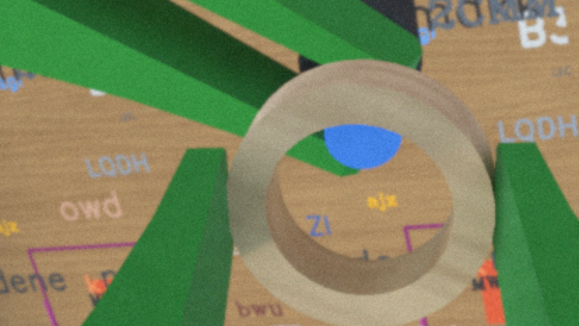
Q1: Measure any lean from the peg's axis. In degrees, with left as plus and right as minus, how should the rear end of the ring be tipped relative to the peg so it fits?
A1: -7°

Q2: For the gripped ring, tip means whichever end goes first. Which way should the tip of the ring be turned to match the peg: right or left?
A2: Left

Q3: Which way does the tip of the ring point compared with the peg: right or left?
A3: Right

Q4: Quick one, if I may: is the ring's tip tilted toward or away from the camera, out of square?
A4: Away

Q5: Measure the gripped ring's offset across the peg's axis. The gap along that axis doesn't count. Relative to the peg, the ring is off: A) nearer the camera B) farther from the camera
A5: A
